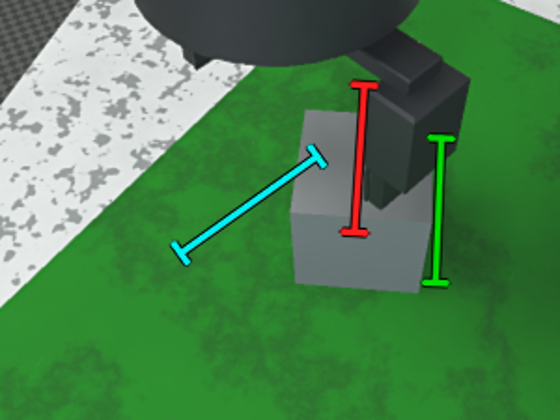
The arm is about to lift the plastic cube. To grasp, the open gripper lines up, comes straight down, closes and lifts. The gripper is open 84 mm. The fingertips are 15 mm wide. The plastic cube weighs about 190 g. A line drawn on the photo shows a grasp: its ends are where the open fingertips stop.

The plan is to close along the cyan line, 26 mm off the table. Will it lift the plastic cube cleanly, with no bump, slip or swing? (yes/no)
no
